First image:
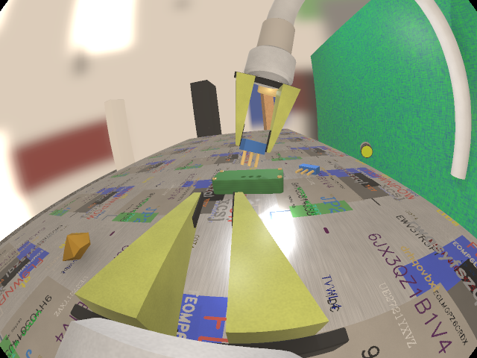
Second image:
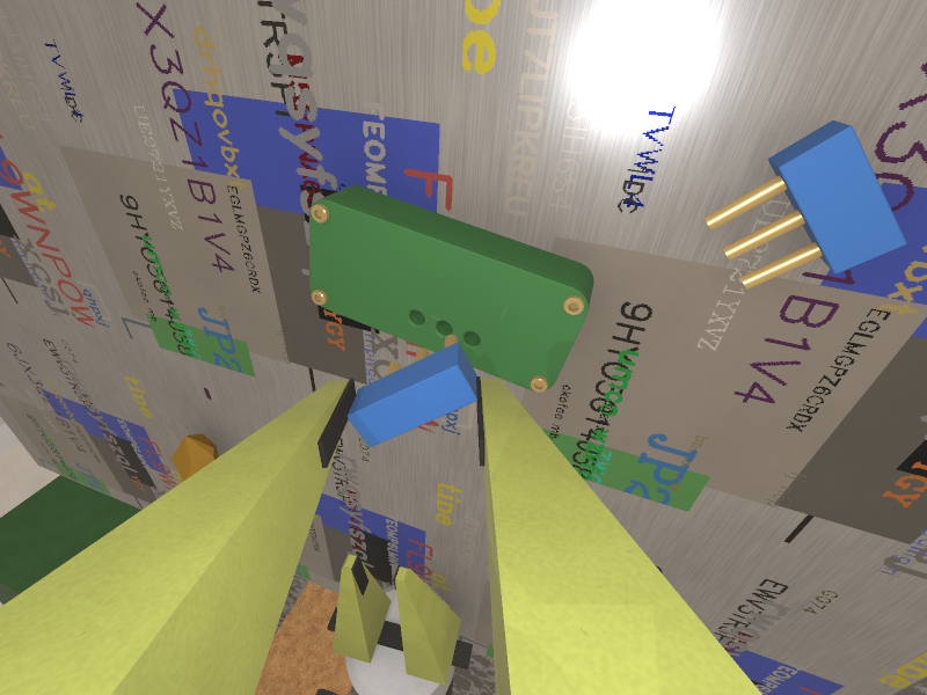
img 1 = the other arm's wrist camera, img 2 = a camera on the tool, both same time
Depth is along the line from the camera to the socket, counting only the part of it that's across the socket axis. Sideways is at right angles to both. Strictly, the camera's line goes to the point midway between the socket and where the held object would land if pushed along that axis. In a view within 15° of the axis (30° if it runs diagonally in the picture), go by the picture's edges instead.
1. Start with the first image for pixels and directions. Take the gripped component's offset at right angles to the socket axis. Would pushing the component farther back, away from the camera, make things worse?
No
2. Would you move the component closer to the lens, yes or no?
No
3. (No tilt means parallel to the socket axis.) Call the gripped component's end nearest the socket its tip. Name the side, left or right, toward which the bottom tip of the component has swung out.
left
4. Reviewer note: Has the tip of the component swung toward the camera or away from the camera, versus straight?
The tip has swung 10° toward the camera.
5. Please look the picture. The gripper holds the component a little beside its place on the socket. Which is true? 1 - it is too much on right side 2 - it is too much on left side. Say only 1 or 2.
2
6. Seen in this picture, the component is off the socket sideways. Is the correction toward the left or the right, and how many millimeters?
Toward the right, 1.5 mm
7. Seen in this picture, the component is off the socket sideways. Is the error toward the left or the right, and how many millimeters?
Toward the left, 1.5 mm
